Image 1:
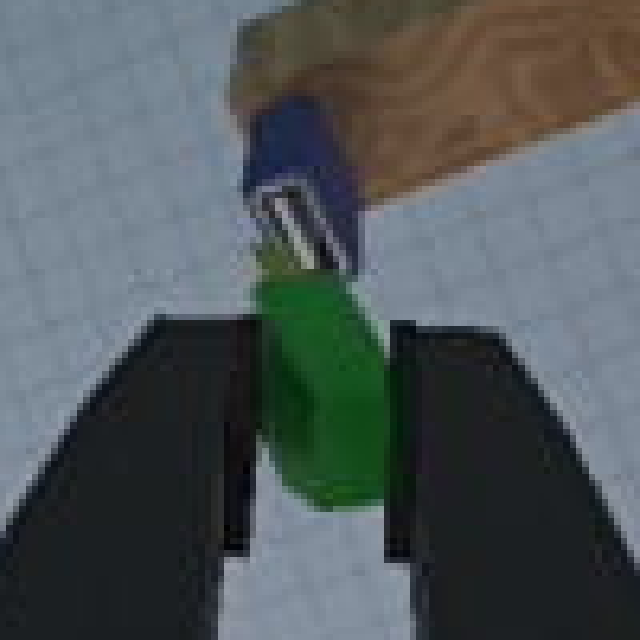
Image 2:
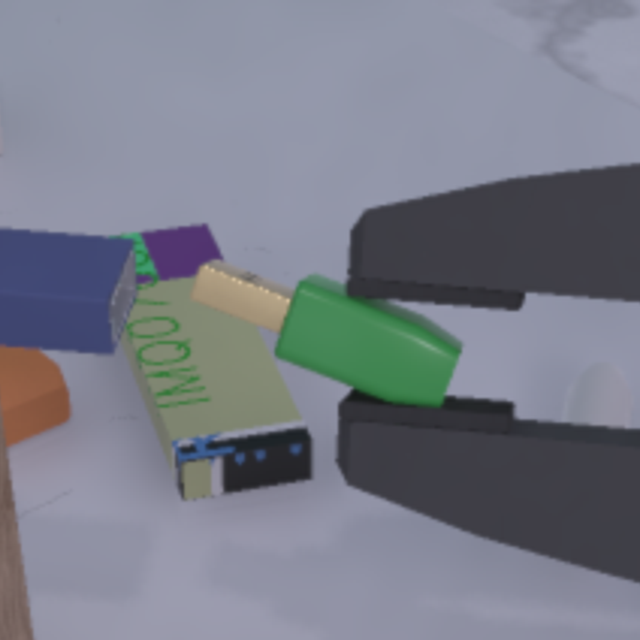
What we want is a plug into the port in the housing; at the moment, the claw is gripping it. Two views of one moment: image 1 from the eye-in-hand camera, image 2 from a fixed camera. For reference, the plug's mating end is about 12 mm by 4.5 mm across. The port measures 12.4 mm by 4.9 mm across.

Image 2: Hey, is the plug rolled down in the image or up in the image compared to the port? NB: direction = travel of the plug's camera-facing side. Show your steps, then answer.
Across its leading end, its midline runs from (196, 295) to (208, 260)
Matched to the port, that would run from (198, 293) to (206, 263)
So it's rolled about 27° up in the image
=> up
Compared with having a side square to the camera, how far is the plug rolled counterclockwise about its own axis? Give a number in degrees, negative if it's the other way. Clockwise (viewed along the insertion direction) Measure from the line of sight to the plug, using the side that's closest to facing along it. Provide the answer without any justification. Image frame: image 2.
7
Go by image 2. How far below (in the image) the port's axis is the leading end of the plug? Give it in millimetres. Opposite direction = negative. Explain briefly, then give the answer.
Leading end at (202, 278), port at (123, 296)
Gap along the axis ≈ 10.4 mm
Pushed straight in, it lands at (120, 271)
Its miss has a component of 24.6 px up in the image
Scale that way ≈ 8.13 px/mm
Offset = 24.6 / 8.13 = 3.0 mm
=> -3.0
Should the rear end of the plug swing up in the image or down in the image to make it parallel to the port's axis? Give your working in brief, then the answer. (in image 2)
Leading end at (202, 278)
30 mm back along its center line: (426, 365)
If it were straight, that would be at (441, 297)
The difference has a component of 68.3 px down in the image
At about 8.16 px/mm, that's 68.3 / 8.16 = 8.4 mm
Its rear end leans asin(8.4 / 30) = 16° that way, so its leading end points up in the image
=> up
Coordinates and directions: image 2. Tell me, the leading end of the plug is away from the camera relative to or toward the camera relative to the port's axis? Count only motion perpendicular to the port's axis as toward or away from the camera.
toward
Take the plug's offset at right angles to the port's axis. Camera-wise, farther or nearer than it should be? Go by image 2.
Nearer
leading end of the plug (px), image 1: (267, 291)
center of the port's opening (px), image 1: (300, 233)
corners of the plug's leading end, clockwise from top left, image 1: (248, 243), (289, 240), (286, 338), (246, 342)
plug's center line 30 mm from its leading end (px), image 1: (341, 434)
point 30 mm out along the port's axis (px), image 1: (290, 371)
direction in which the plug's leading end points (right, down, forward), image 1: [-0.29, -0.41, 0.87]
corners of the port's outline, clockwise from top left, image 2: (132, 254), (134, 288), (113, 339), (110, 304)
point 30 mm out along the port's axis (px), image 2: (358, 315)
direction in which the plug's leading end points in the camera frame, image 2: [-0.93, -0.35, -0.06]
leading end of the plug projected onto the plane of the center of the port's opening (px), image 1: (272, 247)
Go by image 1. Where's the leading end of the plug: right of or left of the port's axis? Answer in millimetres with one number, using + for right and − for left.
-3.1
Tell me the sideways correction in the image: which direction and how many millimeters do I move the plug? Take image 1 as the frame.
Right, 3.1 mm
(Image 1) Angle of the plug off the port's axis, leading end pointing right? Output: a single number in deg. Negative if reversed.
-16
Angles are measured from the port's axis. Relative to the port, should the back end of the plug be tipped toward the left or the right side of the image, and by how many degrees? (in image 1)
Toward the left side, 16 degrees
